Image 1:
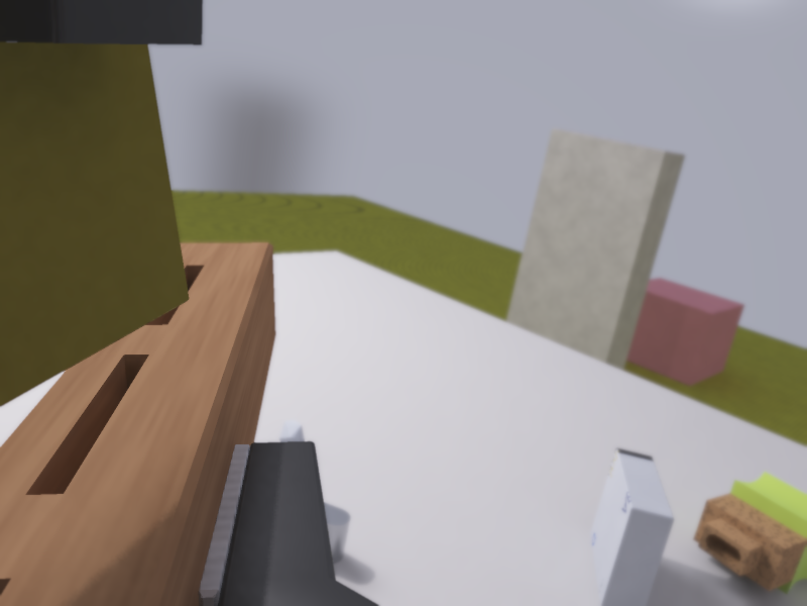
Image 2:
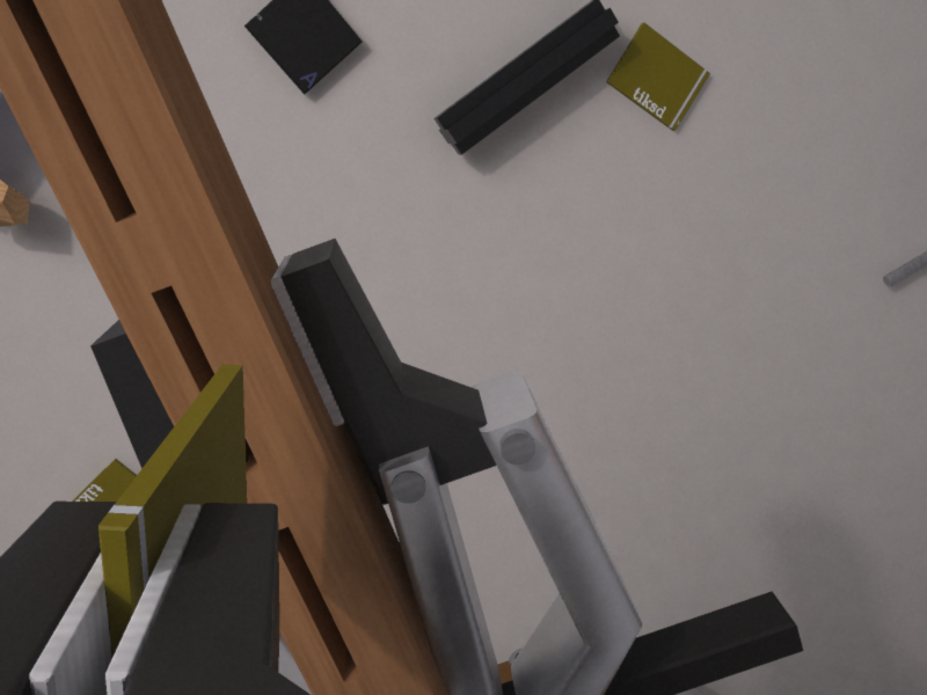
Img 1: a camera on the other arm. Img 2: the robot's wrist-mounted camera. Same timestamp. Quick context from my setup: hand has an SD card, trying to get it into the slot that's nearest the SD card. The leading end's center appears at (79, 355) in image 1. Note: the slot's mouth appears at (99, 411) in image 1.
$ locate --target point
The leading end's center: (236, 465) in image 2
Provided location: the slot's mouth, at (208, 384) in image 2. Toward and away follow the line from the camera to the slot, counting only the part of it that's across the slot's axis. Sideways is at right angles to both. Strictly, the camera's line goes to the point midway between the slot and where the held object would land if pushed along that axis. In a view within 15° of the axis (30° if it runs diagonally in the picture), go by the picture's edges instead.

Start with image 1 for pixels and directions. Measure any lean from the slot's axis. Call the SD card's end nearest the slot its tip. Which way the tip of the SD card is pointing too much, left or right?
It points too much to the right.
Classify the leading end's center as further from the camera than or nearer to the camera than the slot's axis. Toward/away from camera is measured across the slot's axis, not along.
Nearer
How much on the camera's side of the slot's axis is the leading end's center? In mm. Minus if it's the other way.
7.8
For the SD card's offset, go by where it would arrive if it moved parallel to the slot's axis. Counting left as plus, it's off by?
0.9 mm
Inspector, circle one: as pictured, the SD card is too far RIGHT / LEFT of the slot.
Left
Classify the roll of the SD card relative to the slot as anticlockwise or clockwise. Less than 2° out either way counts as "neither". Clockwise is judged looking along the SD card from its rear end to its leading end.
Clockwise
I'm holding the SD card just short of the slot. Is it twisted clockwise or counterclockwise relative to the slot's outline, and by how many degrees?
Clockwise, 23 degrees.
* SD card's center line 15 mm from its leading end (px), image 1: (31, 136)
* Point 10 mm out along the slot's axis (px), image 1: (85, 296)
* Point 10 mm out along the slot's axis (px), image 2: (187, 418)
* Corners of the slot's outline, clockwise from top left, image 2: (150, 293), (171, 285), (260, 469), (241, 476)
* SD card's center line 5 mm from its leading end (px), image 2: (224, 488)
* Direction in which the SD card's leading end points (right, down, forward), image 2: [0.00, -0.34, 0.94]
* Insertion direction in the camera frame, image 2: [-0.08, -0.31, 0.95]
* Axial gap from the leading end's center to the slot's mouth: 8.1 mm
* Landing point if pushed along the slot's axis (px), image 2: (249, 435)
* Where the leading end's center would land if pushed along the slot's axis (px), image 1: (92, 458)
